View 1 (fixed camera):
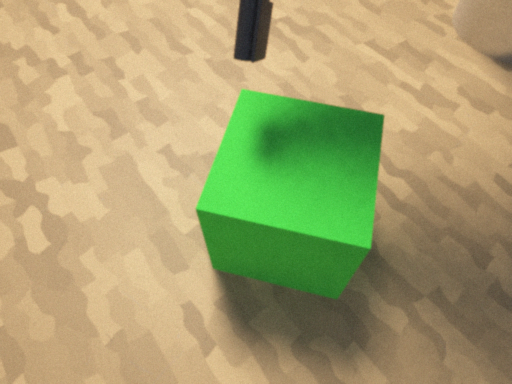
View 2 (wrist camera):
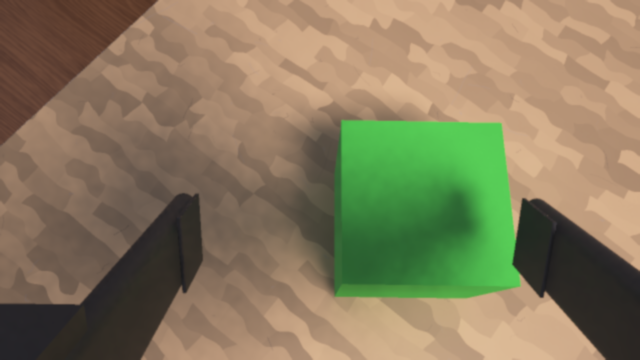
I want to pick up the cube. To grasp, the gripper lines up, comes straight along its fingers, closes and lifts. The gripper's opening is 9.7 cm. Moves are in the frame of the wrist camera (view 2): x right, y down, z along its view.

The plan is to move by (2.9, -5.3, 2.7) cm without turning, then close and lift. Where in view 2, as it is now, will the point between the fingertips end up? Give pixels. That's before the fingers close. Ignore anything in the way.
(431, 77)

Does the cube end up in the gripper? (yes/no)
no

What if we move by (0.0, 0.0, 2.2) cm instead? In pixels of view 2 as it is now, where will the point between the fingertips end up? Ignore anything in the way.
(354, 223)
